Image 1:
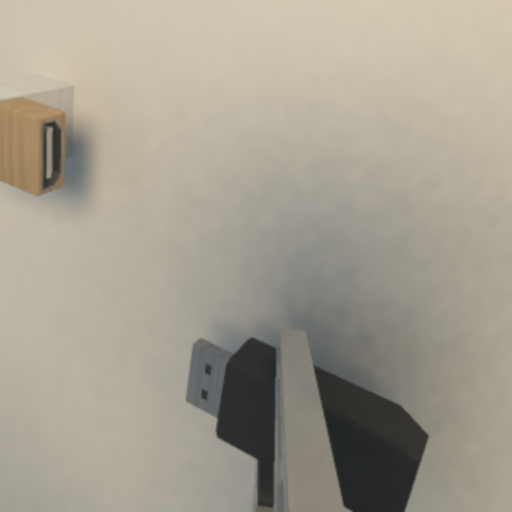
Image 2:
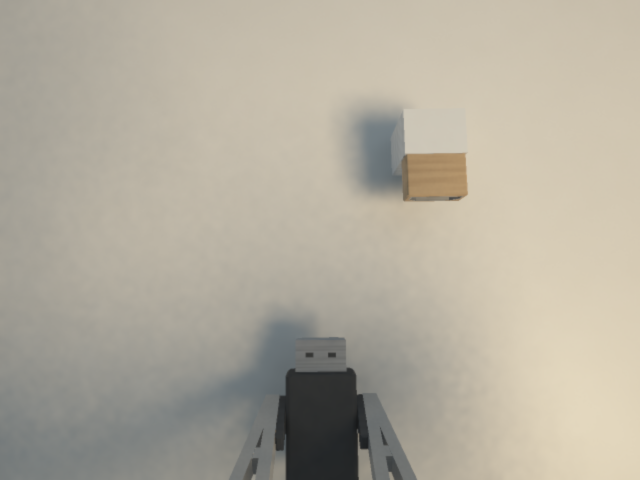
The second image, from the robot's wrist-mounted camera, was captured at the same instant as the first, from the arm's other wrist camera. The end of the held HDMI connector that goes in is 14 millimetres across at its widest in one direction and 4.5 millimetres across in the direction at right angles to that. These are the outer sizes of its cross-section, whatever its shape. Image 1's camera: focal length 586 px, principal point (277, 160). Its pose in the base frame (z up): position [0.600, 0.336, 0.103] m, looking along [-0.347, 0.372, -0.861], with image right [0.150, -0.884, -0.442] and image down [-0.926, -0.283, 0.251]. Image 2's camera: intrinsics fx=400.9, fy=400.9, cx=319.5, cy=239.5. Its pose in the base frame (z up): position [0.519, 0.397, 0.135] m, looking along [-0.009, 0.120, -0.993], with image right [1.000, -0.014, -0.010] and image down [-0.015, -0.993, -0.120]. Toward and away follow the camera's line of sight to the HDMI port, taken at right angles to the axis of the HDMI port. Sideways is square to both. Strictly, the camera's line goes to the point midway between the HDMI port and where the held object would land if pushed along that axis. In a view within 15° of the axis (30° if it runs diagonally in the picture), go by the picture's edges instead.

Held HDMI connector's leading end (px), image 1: (194, 366)
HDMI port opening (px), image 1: (52, 154)
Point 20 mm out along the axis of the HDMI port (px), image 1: (128, 182)
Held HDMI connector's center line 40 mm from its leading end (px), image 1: (382, 461)
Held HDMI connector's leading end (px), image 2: (320, 338)
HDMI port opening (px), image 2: (434, 198)
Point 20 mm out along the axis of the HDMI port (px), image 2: (437, 266)
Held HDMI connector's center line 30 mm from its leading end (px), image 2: (321, 450)
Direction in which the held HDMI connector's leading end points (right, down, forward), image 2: [-0.01, -0.99, 0.12]
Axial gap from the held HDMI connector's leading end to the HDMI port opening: 39.8 mm
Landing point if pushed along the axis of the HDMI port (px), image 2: (318, 200)
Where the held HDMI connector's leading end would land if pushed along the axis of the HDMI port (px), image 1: (49, 294)
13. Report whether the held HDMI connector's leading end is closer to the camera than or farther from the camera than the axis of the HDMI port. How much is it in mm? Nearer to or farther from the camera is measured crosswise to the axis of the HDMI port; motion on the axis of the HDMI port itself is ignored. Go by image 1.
Farther, 20.8 mm
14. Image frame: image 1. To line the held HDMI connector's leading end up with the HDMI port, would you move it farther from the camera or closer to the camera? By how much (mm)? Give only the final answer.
Closer, 20.8 mm
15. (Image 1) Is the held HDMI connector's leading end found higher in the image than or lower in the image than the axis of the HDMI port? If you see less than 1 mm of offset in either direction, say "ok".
Lower
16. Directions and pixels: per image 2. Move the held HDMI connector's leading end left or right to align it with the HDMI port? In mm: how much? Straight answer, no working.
Right, 33.9 mm
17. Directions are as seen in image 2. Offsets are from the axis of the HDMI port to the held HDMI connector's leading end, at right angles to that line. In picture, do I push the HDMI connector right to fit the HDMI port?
Yes
